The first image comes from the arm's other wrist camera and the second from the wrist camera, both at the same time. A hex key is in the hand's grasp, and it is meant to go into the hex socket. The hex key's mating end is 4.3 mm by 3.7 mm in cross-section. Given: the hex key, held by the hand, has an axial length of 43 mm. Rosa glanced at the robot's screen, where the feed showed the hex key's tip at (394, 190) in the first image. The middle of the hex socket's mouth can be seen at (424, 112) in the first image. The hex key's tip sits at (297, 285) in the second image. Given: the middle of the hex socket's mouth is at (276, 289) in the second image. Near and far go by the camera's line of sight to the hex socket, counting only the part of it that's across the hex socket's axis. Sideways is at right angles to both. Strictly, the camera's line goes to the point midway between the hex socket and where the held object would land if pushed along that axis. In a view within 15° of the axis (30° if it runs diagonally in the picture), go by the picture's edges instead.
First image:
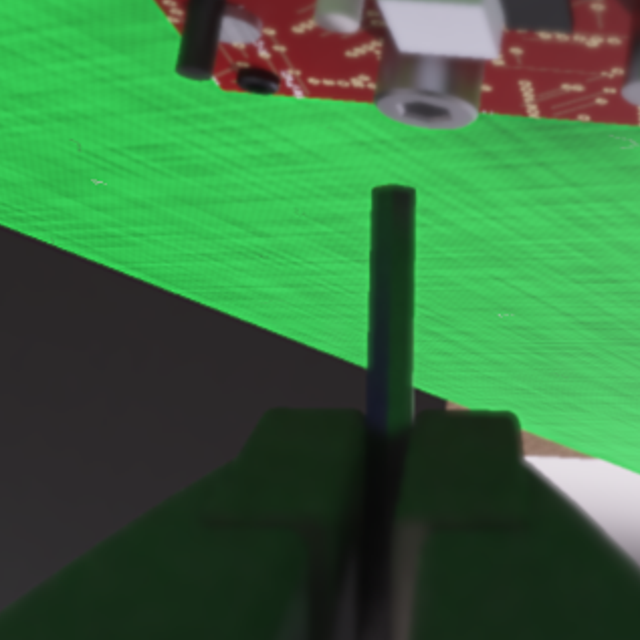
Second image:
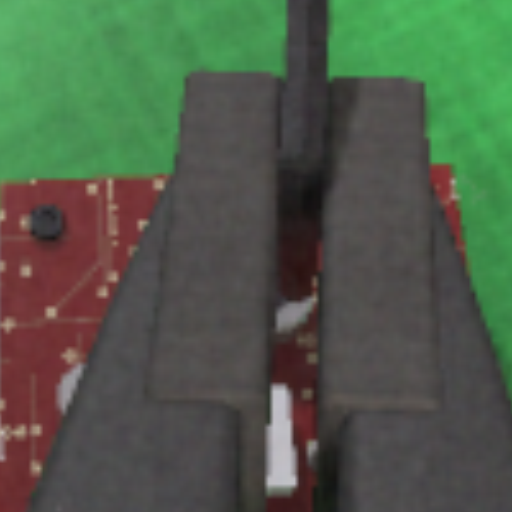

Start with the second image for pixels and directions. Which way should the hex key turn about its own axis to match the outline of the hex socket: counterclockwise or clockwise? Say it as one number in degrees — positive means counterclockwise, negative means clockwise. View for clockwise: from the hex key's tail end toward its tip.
8
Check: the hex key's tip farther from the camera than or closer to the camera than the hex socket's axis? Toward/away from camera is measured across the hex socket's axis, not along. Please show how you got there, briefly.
The second image: tip at (297, 285), hex socket at (276, 289)
The first image: tip at (394, 190), hex socket at (424, 112)
Let g be the gap along the axis, d the offset away from the second image's camera, and s the offset to the right in the second image
s ≈ 2.0 mm
In the second image it looks 1.3 mm out along the axis: 0.32 g + 0.95 d - 0.02 s = 1.3
In the first image it looks 6.9 mm out along the axis: 0.94 g + 0.31 d - 0.09 s = 6.9
Solving: g = 7.9 mm, d = -1.3 mm
So: closer
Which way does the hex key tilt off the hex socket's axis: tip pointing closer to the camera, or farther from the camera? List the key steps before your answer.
Tip at (297, 285)
30 mm back along its center line: (301, 184)
If it were straight, that would be at (345, 183)
The difference has a component of 18.7 px closer to the camera
At about 10.56 px/mm, that's 18.7 / 10.56 = 1.8 mm
Its tail end leans asin(1.8 / 30) = 3° that way, so its tip points farther from the camera
So: farther
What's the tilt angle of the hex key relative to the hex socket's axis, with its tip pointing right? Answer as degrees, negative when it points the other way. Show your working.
Tip at (297, 285)
30 mm back along its center line: (301, 184)
If it were straight, that would be at (345, 183)
The difference has a component of 39.3 px left
At about 11.33 px/mm, that's 39.3 / 11.33 = 3.5 mm
Its tail end leans asin(3.5 / 30) = 7° that way, so its tip points right
So: 7
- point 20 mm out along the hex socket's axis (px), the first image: (390, 336)
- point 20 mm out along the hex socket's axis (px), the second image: (301, 229)
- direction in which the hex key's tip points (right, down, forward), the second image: [-0.02, 0.52, 0.85]
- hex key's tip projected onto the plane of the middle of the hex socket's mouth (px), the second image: (287, 306)
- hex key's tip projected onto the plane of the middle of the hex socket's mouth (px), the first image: (407, 102)
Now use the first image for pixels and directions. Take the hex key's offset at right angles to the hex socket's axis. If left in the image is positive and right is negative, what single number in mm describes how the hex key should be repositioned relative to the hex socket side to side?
-1.5 mm
